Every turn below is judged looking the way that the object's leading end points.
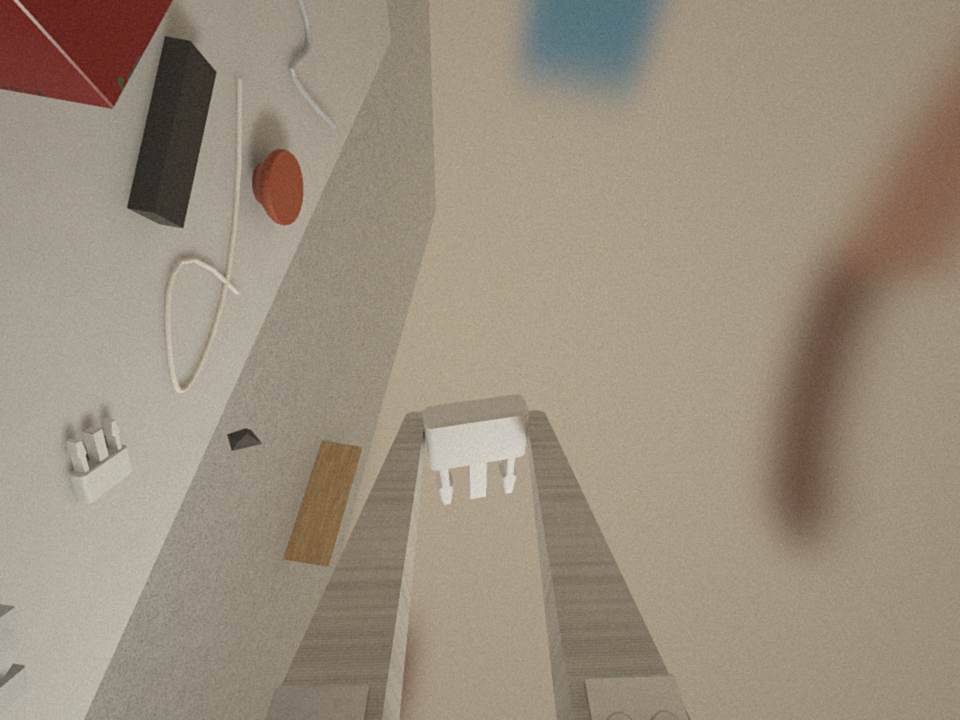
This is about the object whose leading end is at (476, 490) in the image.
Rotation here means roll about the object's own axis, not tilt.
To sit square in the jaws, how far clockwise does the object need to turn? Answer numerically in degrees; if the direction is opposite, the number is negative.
10
